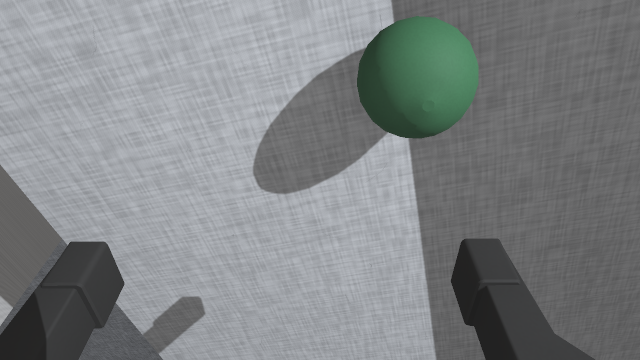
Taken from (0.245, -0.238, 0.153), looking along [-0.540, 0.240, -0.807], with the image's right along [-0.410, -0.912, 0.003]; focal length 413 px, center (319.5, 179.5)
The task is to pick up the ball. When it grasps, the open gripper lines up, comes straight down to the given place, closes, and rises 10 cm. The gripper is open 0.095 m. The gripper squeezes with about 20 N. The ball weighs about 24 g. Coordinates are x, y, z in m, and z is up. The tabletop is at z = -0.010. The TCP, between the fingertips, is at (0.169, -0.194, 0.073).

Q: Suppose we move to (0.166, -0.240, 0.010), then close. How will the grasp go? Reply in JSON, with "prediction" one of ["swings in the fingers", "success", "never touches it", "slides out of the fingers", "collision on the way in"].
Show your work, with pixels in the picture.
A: Open fingertips: (284, 109) and (532, 106)
Their height above the table: 0.020 m
Way in: clear.
The fingers overlap it by 0.022 m from their tips.
Width at the pads: 0.041 m
Once gripped, the pads press on it about 10° from head-on.
Weight: about 24 g
Center of mass: (415, 79), 0.012 m horizontally from the middle of where it's gripped
The pads can hold that.
Answer: {"prediction": "success"}
